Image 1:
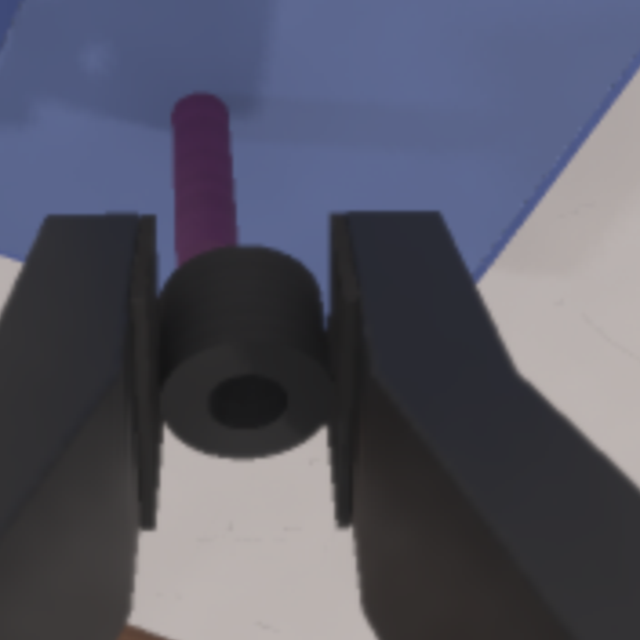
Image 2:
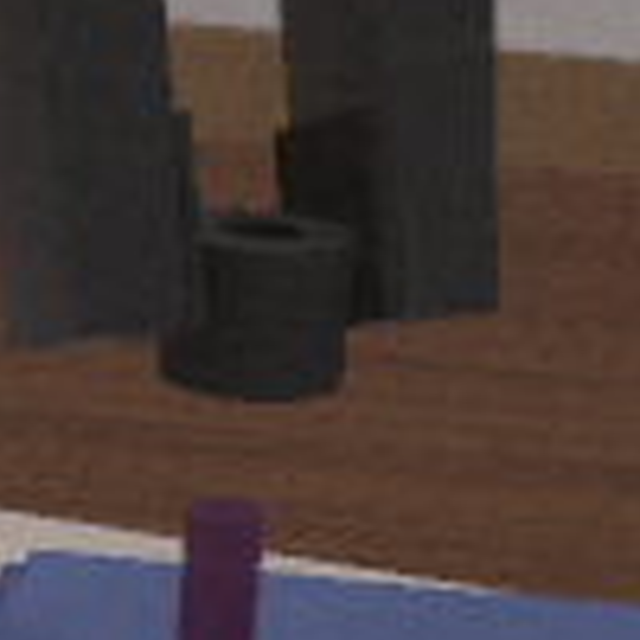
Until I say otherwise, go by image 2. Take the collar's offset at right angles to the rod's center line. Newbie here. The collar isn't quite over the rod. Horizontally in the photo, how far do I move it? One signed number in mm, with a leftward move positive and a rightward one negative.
+1.1 mm

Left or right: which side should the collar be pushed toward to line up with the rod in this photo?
left

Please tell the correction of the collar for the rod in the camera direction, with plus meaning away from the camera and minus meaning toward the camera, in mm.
-4.5 mm

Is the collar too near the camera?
No
